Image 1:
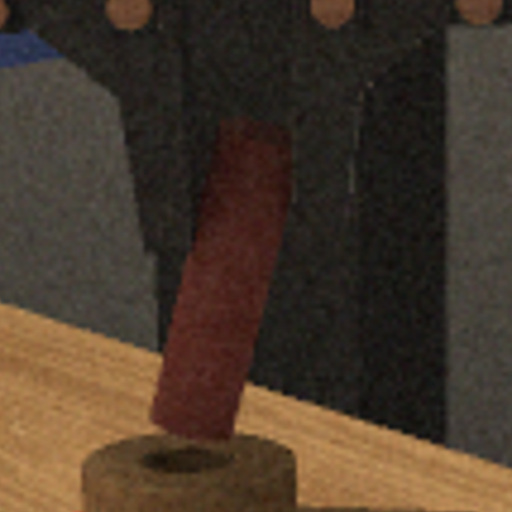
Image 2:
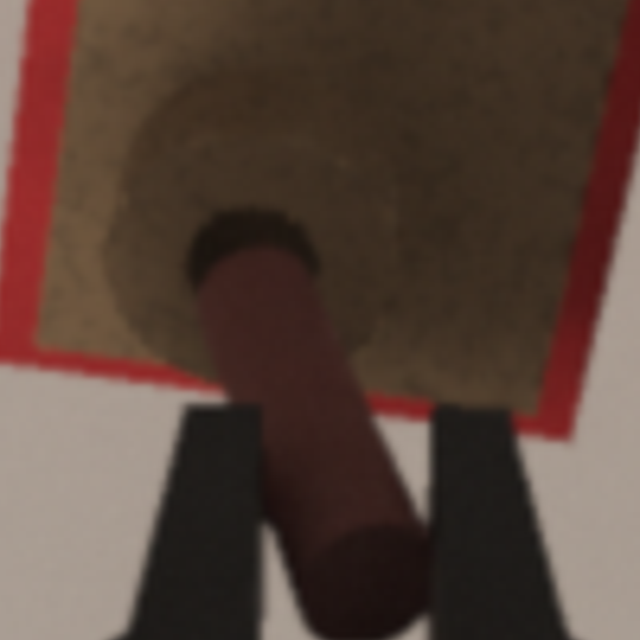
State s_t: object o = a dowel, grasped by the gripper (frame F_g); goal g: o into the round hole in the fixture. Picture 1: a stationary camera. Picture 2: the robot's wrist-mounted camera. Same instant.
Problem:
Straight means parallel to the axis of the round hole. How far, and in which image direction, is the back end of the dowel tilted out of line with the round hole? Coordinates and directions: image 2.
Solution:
15° to the right

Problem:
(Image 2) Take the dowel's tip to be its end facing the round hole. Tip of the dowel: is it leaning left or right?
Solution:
Left.
